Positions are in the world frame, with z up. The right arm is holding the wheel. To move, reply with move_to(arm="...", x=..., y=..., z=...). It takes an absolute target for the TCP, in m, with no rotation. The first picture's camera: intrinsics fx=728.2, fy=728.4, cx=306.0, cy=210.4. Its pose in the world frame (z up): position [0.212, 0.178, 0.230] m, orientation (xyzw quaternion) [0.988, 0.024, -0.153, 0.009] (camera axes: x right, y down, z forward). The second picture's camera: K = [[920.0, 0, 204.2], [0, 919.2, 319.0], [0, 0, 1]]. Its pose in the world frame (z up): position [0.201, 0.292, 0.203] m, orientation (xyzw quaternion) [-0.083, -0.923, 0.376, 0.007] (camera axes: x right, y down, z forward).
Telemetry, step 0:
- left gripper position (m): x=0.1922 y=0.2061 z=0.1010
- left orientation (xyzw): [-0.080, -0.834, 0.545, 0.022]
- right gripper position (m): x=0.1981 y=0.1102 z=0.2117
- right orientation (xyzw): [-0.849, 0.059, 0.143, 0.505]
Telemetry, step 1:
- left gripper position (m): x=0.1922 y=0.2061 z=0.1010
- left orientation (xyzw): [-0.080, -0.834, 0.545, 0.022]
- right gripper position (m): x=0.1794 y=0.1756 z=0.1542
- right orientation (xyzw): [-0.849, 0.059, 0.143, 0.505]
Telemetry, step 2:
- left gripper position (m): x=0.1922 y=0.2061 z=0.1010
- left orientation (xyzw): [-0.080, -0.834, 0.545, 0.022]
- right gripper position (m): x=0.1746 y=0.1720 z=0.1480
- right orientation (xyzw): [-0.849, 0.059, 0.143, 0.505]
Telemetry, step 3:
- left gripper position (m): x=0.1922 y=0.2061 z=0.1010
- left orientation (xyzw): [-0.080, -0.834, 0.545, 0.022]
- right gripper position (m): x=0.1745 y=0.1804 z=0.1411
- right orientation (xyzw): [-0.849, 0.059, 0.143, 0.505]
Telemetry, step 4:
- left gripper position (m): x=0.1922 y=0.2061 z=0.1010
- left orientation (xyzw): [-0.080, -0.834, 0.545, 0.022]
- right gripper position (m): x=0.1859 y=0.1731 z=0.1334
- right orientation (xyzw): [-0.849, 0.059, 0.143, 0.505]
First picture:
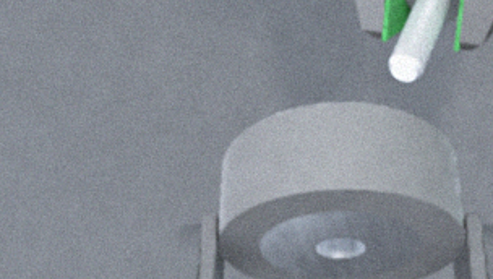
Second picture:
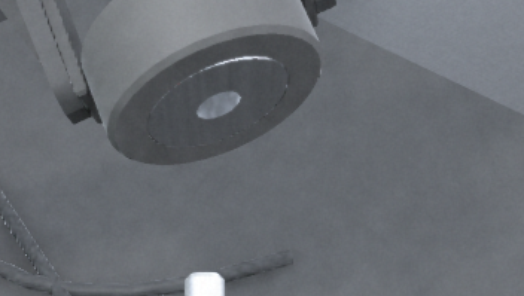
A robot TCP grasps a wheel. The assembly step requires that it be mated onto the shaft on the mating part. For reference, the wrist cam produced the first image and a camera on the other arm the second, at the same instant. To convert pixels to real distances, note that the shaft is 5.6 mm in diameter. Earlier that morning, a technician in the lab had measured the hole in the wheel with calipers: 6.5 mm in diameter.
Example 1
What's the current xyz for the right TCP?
x=0.1859 y=0.1731 z=0.1334
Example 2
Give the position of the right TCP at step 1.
x=0.1794 y=0.1756 z=0.1542
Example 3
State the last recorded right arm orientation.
[-0.849, 0.059, 0.143, 0.505]
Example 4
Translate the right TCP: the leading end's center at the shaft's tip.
move_to(arm="right", x=0.1913, y=0.1892, z=0.1167)
